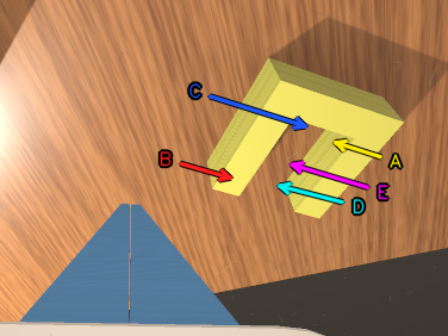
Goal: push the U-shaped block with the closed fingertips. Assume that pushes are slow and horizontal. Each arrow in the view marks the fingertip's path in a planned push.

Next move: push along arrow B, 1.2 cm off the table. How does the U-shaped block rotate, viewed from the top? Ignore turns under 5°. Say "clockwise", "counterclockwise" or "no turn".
counterclockwise
